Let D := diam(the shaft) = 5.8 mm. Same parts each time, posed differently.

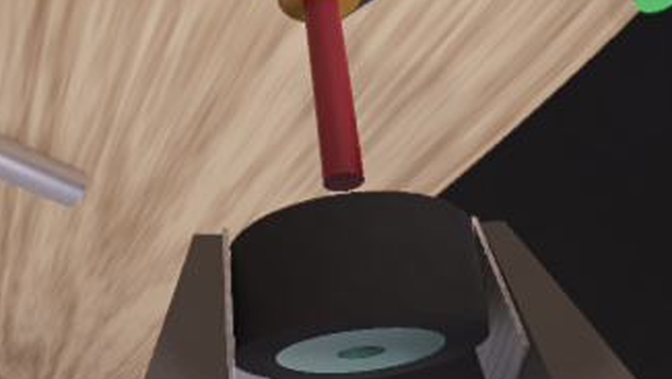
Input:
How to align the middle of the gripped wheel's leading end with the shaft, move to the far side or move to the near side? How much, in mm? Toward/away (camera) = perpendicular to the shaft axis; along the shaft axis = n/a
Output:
0.0 mm

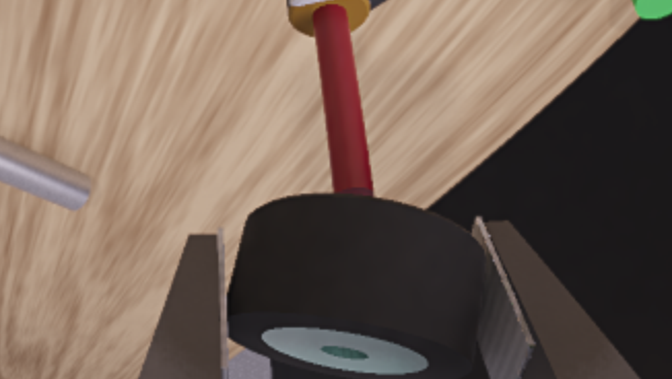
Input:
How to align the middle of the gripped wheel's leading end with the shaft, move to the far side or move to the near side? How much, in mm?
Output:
Far side, 3.0 mm

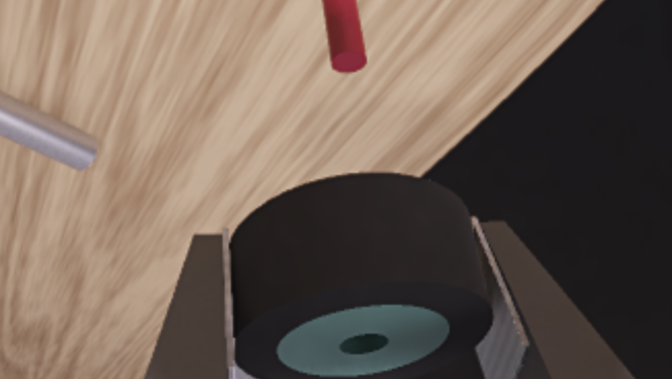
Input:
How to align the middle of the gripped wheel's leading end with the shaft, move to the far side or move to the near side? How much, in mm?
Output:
Far side, 3.6 mm

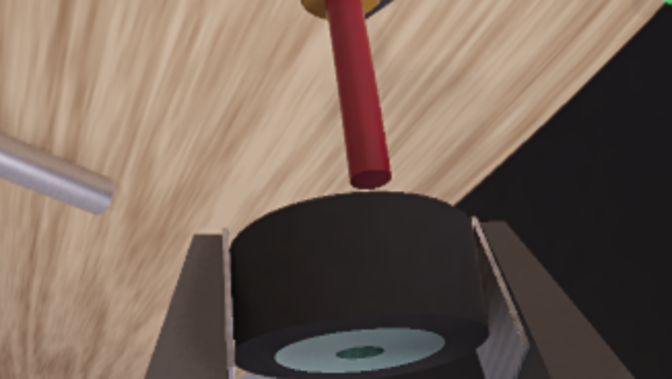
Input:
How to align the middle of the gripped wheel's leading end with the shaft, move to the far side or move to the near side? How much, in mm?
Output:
Near side, 1.6 mm

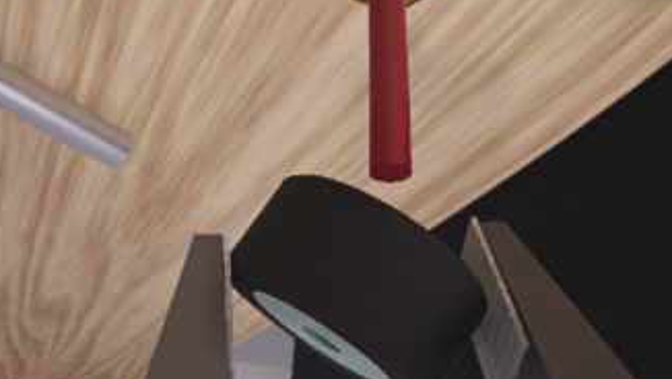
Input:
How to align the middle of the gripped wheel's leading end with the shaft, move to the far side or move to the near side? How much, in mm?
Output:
Near side, 3.8 mm
